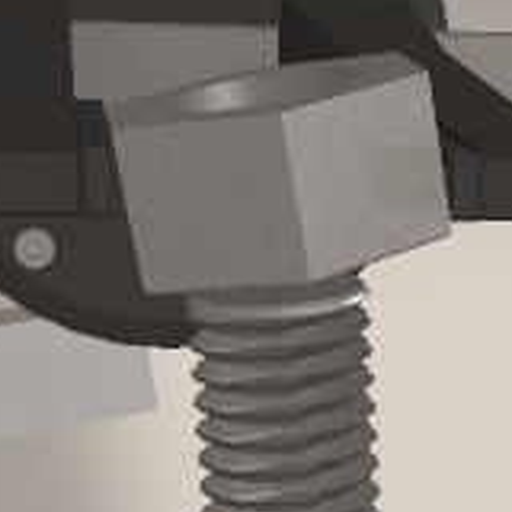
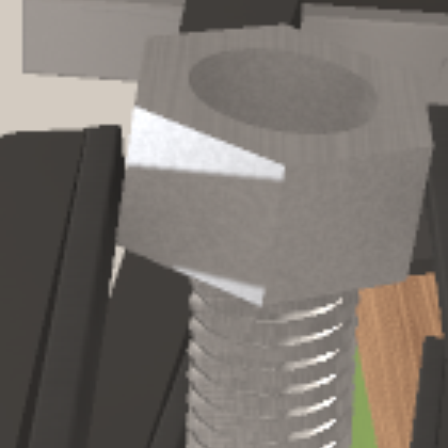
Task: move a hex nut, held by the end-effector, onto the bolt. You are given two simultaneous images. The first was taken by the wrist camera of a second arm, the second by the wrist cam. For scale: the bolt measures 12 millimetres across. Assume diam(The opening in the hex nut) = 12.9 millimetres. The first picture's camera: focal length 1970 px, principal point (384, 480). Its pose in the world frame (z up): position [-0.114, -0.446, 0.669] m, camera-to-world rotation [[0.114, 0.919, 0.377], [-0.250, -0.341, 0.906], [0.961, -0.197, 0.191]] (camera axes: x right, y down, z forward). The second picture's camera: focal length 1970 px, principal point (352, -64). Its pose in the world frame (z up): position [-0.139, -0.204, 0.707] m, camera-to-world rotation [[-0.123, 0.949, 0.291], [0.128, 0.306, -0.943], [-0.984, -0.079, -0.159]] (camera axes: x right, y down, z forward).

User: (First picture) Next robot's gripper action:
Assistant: Swing the hex nut's back end 6° right, pivoting on its leading end. Move the hex nut 1 mm left and 1 mm closer to the camera. Then slide it straight on.
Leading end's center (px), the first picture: (289, 248)
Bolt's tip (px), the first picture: (277, 286)
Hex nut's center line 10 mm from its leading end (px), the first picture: (262, 92)
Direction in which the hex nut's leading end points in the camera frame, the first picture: [0.16, 0.93, 0.33]
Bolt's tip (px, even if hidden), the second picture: (276, 248)
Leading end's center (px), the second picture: (262, 224)
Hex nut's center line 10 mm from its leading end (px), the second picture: (284, 92)
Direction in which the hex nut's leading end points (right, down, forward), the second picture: [-0.16, 0.93, 0.34]
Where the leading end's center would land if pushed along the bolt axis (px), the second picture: (261, 253)
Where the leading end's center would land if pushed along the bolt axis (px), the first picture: (292, 282)

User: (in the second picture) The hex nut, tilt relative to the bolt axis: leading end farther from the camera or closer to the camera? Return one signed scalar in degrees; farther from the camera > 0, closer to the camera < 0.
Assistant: -1
